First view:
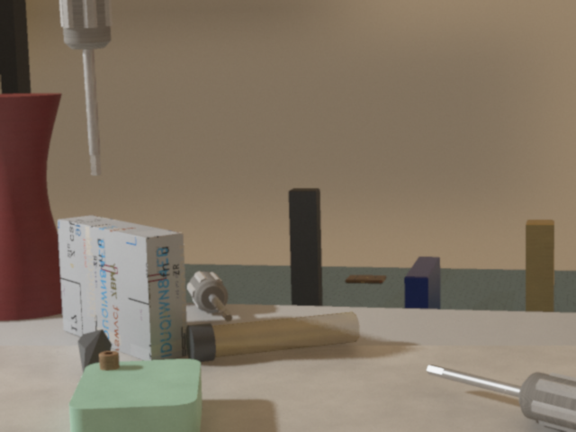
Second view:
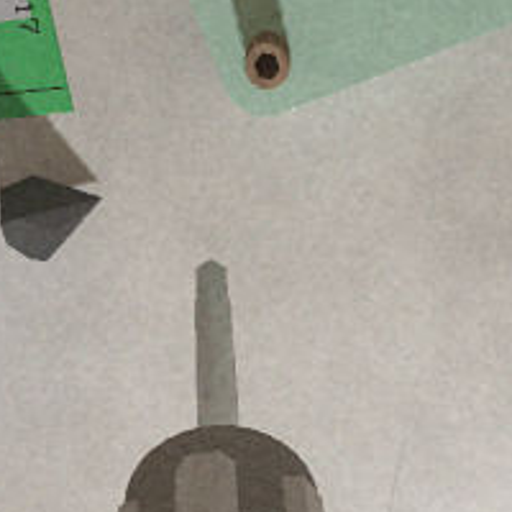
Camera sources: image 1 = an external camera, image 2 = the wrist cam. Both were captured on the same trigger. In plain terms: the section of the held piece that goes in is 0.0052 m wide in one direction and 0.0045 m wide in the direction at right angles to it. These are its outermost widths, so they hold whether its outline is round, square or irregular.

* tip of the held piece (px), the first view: (96, 174)
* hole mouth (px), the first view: (108, 353)
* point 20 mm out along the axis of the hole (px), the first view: (106, 312)
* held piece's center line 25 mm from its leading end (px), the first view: (93, 122)
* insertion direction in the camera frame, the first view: [0.03, 0.99, 0.14]
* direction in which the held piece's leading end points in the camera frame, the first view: [0.02, 0.97, 0.24]
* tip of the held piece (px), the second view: (211, 275)
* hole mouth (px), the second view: (266, 66)
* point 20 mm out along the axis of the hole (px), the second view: (262, 99)
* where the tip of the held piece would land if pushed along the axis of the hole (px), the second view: (243, 89)
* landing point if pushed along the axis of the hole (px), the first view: (105, 350)
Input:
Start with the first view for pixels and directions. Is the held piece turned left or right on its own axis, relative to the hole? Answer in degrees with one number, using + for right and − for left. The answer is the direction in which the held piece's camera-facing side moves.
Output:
-20
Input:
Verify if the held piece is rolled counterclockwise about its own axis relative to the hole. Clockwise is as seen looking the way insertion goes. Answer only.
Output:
no
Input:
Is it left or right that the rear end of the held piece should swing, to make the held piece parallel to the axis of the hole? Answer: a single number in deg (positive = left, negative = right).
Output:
-1
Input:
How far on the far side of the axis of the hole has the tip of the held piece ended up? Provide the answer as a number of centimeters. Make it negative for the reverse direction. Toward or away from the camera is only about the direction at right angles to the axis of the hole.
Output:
0.65
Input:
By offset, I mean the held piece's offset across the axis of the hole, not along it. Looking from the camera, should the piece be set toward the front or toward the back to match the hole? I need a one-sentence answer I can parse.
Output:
It should be set toward the front.
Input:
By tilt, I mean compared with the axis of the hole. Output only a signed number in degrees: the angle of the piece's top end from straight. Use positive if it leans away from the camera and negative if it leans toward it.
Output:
-6
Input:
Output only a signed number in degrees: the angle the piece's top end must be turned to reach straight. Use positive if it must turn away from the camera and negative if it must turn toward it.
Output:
6
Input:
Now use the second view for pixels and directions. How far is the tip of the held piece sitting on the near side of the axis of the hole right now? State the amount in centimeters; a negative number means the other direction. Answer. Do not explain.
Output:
-0.54
